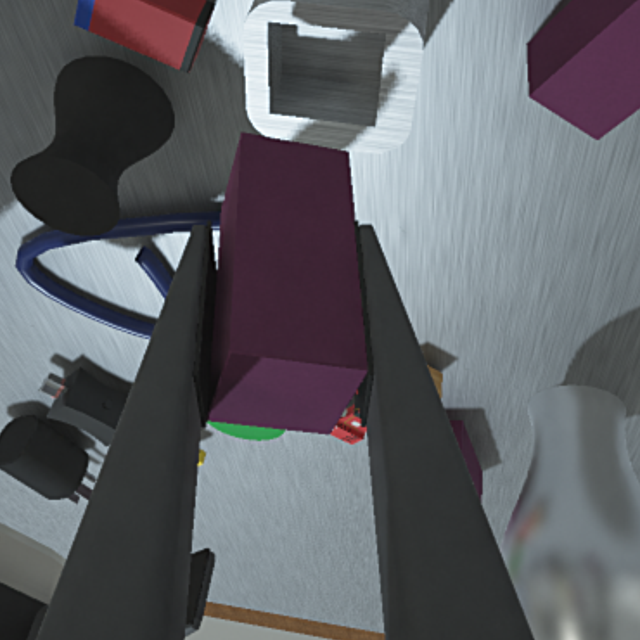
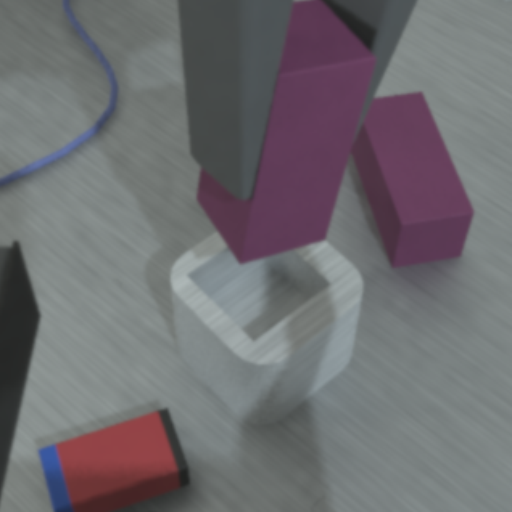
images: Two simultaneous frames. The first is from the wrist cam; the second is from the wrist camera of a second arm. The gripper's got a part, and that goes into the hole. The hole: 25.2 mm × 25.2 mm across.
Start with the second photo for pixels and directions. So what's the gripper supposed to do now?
Swing the part's back end 7.7° to the left and 8.2° toward the viewer, pivoting on its tip. Twist it 13.7° anticlockwise, as seen from its back end. Move the part 5 mm away from the viewer. Then slide it straight in.
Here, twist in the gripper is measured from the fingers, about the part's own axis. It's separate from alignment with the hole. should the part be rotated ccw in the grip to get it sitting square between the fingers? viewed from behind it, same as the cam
yes
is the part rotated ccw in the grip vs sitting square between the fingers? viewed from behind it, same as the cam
no
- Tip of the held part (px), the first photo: [282, 179]
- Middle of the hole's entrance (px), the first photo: [323, 76]
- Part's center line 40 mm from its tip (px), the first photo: [283, 350]
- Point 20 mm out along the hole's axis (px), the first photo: [308, 135]
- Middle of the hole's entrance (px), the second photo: [258, 279]
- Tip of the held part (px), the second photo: [260, 220]
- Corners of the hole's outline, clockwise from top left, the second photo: [186, 275], [263, 222], [331, 283], [253, 341]
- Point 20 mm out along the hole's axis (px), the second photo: [259, 229]
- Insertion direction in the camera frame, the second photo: [-0.04, 0.61, 0.79]
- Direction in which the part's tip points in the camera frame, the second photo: [-0.17, 0.71, 0.68]
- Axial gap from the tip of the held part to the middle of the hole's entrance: 30 mm
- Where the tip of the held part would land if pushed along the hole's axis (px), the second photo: [258, 296]
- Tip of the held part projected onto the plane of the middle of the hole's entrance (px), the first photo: [308, 88]
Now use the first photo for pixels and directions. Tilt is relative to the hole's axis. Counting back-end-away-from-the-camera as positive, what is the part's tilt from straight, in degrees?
-2.9 degrees
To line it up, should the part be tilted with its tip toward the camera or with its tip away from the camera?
Tilt it 2.9° with its tip toward the camera.
